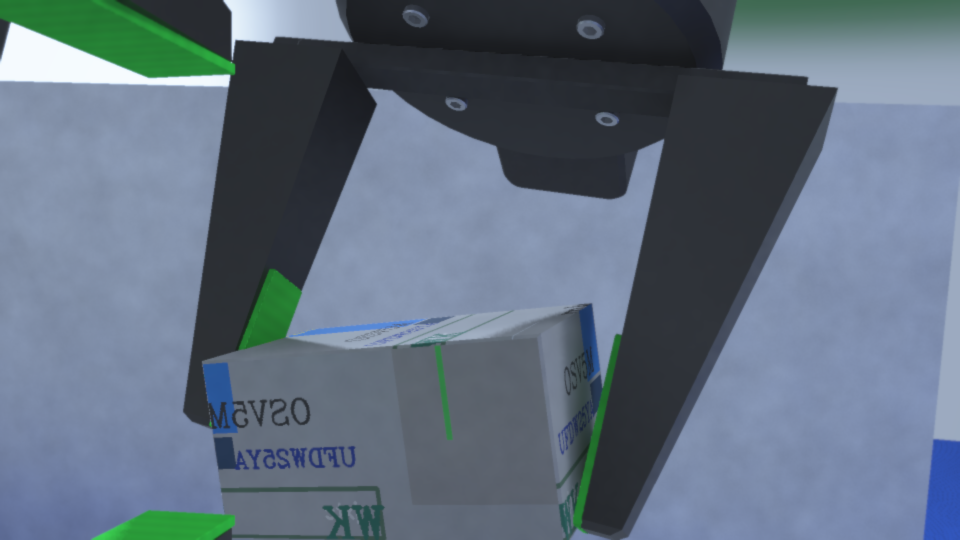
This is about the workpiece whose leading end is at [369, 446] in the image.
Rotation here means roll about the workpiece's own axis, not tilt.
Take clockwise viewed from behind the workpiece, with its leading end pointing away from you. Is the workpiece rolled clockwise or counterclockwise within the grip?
Clockwise

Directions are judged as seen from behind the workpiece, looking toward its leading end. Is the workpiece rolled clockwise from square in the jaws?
Yes

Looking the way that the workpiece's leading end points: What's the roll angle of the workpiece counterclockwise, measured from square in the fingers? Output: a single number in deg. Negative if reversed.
-15.3
